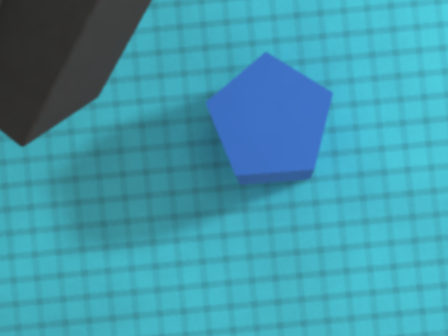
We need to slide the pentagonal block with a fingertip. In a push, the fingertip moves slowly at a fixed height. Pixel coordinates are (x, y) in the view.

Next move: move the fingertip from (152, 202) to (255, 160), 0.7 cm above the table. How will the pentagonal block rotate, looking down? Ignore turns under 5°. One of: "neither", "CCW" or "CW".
CCW
